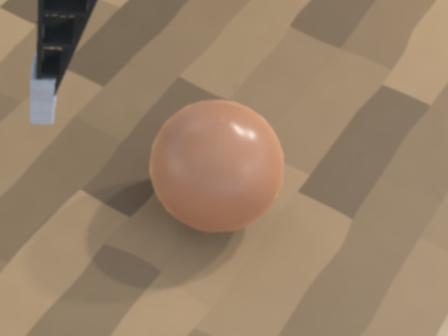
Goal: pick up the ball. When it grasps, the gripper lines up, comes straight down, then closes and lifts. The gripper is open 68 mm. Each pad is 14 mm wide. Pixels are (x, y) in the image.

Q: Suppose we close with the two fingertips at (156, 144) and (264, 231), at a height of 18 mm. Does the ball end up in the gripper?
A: Yes
